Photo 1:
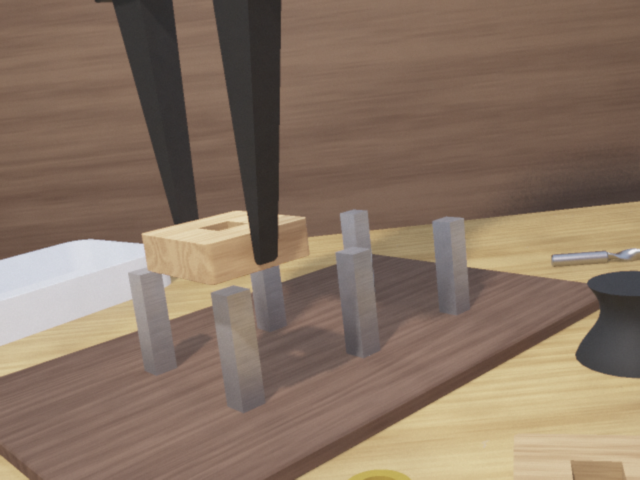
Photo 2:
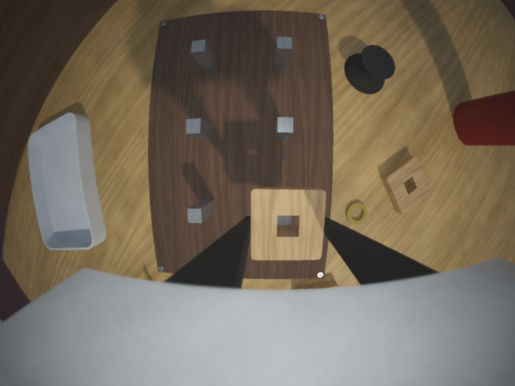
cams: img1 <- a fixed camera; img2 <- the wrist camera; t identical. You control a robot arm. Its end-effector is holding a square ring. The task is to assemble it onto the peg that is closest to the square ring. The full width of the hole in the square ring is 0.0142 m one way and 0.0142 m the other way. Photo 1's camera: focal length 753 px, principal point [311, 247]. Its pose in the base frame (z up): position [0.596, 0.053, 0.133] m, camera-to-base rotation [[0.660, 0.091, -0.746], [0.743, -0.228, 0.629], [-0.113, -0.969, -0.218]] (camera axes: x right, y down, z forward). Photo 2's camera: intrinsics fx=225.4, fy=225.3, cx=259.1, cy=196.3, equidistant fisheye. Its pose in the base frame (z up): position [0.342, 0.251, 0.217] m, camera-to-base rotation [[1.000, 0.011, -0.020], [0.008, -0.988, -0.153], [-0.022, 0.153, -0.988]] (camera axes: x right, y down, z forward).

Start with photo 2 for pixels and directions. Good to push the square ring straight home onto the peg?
Yes. It's lined up and straight, so slide it straight on.
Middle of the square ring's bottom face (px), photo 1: [228, 262]
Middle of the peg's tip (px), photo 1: [230, 290]
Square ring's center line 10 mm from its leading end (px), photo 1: [224, 237]
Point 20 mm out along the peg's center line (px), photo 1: [223, 240]
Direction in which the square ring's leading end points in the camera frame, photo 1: [0.11, 0.97, 0.22]
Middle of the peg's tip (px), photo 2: [284, 217]
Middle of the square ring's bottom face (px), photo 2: [286, 220]
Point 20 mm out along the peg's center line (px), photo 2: [286, 224]
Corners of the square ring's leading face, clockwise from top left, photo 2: [252, 186], [320, 187], [316, 251], [252, 251]
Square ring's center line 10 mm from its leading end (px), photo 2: [287, 224]
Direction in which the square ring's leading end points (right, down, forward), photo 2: [0.02, -0.15, 0.99]
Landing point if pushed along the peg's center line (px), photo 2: [284, 216]
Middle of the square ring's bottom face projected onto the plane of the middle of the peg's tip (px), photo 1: [232, 290]
